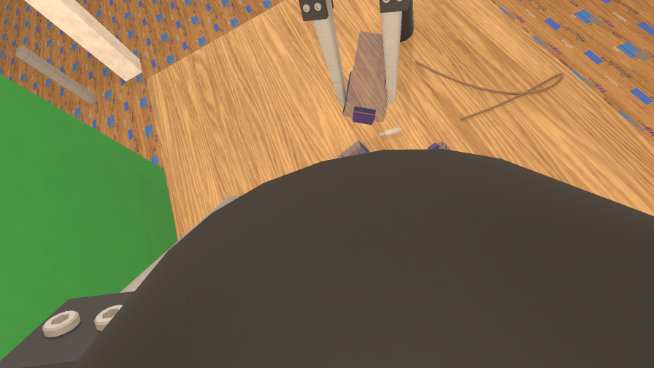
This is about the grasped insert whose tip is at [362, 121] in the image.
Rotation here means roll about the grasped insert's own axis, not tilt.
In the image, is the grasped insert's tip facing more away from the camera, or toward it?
toward

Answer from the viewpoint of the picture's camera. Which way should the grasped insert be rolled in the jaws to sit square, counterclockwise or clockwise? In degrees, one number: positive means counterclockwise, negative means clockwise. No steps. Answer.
19

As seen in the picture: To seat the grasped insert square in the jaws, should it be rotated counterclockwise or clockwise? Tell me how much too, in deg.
counterclockwise, 19°
